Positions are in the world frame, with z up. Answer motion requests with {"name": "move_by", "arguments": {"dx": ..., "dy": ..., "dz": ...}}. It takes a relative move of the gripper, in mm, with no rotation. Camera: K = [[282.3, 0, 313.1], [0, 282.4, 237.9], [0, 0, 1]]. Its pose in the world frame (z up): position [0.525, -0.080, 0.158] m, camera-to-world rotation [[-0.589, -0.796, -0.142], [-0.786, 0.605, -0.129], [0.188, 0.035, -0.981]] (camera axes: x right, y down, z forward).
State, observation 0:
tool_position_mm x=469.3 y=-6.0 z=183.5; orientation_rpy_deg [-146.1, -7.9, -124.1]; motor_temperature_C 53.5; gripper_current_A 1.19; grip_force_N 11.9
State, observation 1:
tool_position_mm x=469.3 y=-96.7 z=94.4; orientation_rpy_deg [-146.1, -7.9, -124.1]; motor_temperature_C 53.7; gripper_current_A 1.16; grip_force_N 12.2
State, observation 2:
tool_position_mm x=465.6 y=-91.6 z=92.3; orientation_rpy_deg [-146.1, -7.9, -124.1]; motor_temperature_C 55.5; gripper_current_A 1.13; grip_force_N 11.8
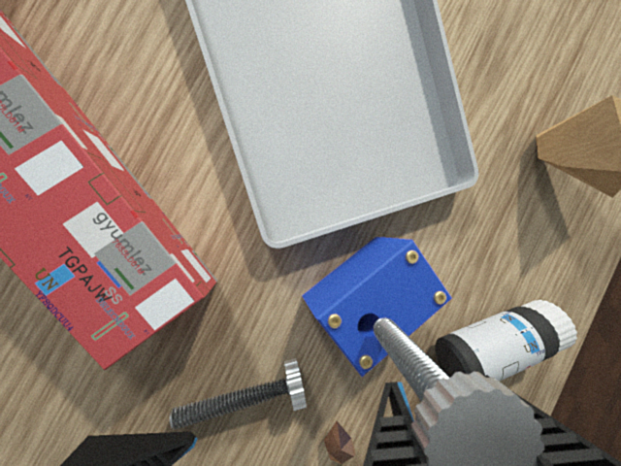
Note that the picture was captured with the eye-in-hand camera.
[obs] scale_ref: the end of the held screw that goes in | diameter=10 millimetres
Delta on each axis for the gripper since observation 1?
x=-3.7 y=5.1 z=-2.1
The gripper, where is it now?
x=465.6 y=-91.6 z=92.3
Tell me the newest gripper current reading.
1.13 A
